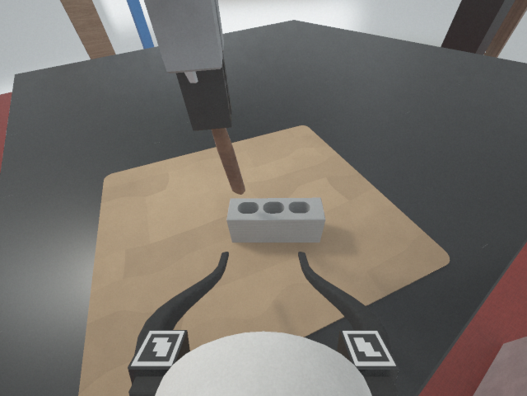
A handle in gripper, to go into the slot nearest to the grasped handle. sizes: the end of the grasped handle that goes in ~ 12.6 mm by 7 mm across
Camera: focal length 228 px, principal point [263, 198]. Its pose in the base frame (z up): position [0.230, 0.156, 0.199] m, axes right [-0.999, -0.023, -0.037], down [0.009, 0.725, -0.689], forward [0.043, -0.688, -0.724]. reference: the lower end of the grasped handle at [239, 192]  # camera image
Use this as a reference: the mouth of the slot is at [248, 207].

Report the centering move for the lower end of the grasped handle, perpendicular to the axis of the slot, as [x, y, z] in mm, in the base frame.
[-5.9, 0.1, 0.0]
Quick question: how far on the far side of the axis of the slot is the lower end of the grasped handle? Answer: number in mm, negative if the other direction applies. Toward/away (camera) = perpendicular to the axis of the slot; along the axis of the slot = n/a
1.1
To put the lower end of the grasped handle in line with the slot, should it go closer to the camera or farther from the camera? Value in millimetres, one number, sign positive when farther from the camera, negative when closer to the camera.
-1.1
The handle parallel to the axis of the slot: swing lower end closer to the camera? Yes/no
Yes
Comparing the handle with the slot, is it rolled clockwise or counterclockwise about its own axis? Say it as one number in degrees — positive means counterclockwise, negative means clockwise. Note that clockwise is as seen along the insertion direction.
-20.9
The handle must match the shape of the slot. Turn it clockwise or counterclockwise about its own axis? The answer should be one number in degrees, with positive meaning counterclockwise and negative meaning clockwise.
20.9
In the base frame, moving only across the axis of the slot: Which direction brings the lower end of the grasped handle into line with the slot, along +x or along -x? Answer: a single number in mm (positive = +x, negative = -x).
-5.9
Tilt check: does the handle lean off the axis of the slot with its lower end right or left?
Right
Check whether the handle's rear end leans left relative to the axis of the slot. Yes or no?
Yes
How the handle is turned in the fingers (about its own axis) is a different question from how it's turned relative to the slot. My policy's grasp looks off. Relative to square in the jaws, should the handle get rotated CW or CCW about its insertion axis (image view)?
CCW
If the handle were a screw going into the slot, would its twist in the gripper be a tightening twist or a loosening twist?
It would be a tightening twist of 28.4 degrees.
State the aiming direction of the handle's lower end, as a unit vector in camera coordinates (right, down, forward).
[0.12, 0.60, 0.79]
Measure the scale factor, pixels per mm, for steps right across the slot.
1.1
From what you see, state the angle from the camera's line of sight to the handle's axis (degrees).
40.3
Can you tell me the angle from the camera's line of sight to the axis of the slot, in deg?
41.5
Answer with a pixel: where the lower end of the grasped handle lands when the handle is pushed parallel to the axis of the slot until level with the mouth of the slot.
[242, 207]
